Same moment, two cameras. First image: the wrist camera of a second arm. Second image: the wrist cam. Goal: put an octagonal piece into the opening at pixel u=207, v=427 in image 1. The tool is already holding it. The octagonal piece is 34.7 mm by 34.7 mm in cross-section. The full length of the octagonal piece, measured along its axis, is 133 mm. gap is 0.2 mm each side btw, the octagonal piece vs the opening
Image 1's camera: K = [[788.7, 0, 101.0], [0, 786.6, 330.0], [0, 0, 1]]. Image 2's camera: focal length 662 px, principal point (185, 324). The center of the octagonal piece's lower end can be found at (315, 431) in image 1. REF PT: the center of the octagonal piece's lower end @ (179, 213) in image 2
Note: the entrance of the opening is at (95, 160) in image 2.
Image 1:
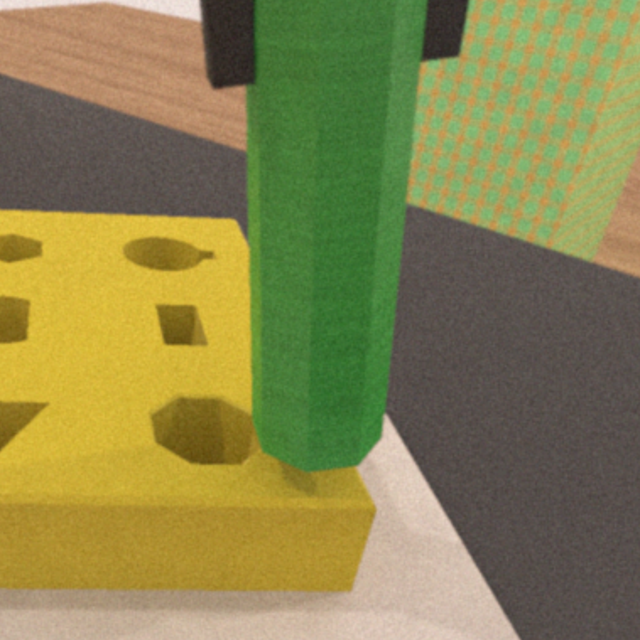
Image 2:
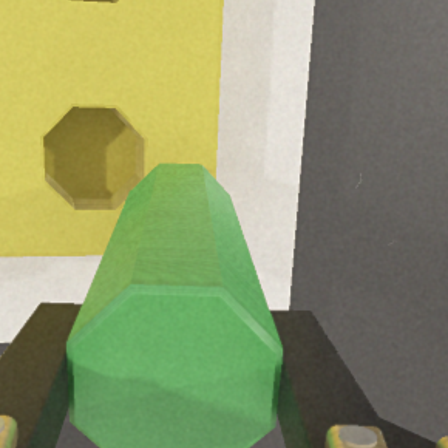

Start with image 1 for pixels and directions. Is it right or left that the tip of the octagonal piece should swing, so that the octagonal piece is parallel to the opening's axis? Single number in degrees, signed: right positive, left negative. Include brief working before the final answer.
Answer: Tip at (315, 431)
50 mm back along its center line: (320, 288)
If it were straight, that would be at (352, 281)
The difference has a component of 30.2 px left
At about 3.93 px/mm, that's 30.2 / 3.93 = 7.7 mm
Its tail end leans asin(7.7 / 50) = 9° that way, so its tip points right
=> -9
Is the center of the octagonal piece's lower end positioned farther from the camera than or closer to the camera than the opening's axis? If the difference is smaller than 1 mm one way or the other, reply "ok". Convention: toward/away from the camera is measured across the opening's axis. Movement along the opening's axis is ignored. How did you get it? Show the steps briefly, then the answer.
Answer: Tip at (315, 431), opening at (207, 427)
Gap along the axis ≈ 11.9 mm
Pushed straight in, it lands at (307, 462)
Its miss has a component of 13.0 px closer to the camera
Scale that way ≈ 1.92 px/mm
Offset = 13.0 / 1.92 = 6.8 mm
=> Closer
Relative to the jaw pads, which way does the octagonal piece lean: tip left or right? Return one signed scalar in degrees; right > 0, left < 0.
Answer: 0
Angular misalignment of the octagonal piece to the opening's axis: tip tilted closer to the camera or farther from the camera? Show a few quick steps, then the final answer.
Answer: If it were straight, the octagonal piece would be seen about 55° from end-on
It's seen about 48° from end-on
Its tail end leans 55 - 48 = 7° closer to the camera, so its tip points farther from the camera
=> Farther
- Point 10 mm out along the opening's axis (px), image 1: (211, 401)
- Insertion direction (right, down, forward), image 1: [-0.06, 0.86, 0.50]
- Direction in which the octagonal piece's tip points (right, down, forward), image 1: [0.12, 0.82, 0.55]
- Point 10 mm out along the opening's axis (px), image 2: (96, 162)
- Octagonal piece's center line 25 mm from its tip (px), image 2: (178, 230)
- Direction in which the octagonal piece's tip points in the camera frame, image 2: [0.00, -0.37, 0.93]
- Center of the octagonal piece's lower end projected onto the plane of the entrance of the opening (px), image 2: (173, 208)
